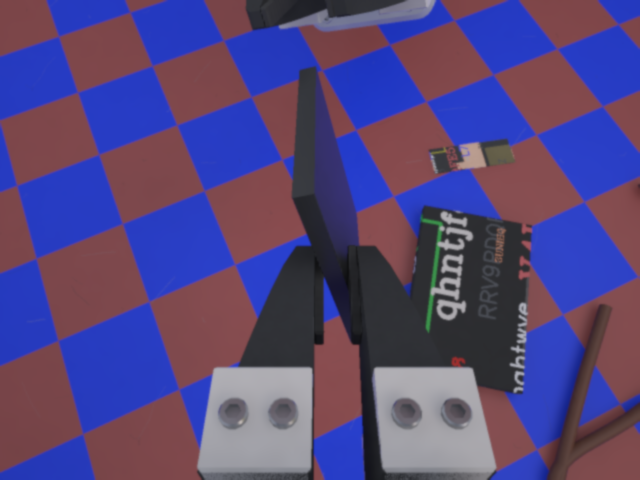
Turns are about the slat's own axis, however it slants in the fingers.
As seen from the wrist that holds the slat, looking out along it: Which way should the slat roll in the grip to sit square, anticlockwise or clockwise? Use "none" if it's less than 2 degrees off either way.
Clockwise
